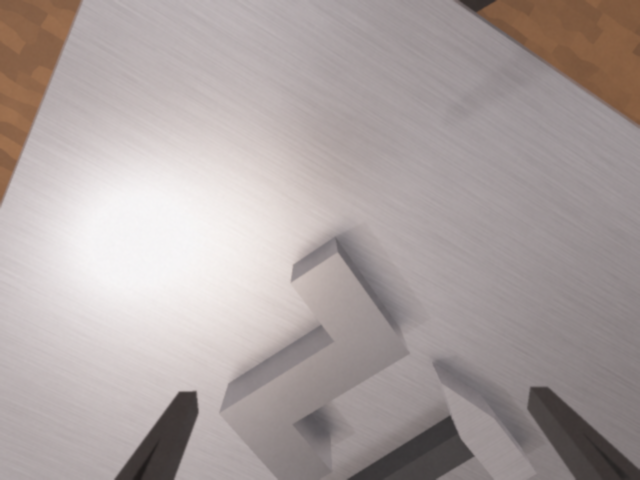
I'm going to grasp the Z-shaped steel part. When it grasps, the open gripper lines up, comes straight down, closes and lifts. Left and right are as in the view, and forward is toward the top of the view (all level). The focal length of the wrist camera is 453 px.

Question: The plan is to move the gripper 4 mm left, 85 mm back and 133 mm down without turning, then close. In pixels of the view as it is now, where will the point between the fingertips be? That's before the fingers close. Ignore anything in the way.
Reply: (327, 382)

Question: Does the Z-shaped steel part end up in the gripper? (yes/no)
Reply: no
